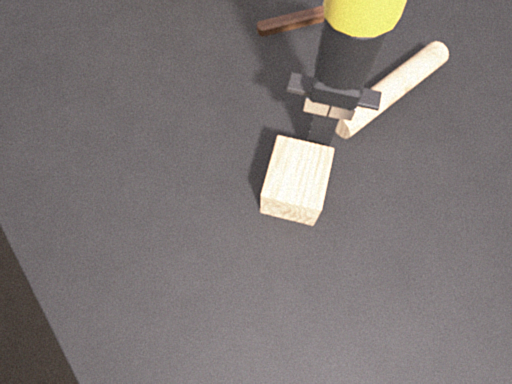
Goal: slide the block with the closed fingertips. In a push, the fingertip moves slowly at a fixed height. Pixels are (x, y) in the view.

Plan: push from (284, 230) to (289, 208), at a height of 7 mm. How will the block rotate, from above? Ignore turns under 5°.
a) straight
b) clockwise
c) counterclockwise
a
